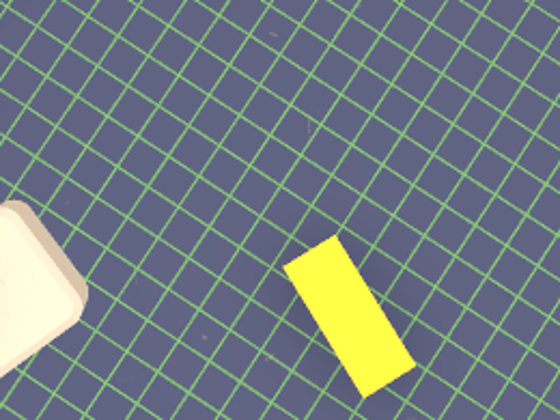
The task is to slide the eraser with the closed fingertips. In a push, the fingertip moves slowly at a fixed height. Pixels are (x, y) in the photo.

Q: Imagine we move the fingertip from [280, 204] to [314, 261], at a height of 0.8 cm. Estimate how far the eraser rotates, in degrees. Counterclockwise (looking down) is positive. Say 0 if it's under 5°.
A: 0
